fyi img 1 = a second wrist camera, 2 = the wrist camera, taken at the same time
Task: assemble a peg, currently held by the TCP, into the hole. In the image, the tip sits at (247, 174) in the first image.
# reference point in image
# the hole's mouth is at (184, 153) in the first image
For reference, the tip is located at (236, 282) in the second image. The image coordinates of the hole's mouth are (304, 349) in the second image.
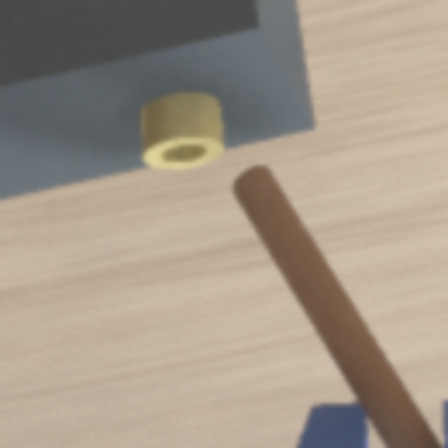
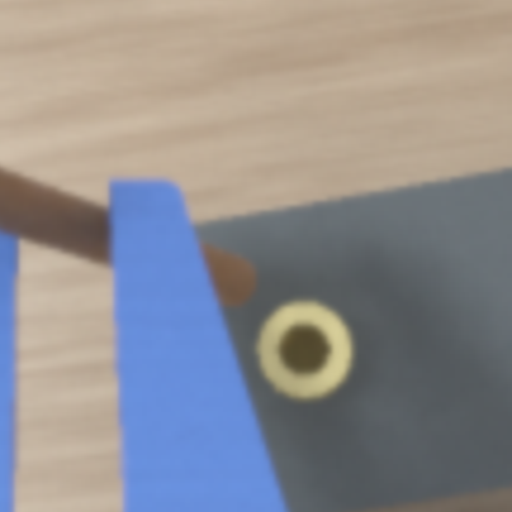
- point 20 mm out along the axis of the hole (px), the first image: (199, 338)
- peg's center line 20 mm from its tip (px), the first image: (340, 326)
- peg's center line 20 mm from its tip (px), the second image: (137, 247)
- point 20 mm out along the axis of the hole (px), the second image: (300, 332)
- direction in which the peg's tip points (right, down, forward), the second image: [0.53, 0.30, 0.79]
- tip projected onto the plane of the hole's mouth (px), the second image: (237, 283)
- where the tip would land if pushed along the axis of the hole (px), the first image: (246, 164)
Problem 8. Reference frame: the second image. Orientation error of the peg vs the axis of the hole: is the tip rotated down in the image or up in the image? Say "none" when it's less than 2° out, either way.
down
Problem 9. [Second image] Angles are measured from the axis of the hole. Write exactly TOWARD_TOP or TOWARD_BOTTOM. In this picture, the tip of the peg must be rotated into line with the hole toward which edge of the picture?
TOWARD_TOP
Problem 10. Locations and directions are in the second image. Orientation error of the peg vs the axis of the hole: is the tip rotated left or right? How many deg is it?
right, 25°
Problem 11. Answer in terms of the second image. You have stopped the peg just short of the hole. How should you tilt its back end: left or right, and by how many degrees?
Right, 25°
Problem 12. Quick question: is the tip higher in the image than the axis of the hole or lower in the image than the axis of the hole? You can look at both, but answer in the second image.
higher
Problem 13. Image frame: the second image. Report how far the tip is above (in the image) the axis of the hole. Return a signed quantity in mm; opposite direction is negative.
6.6
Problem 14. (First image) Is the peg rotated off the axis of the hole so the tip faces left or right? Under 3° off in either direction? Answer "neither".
left
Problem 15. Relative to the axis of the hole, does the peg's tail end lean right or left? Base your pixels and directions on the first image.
right
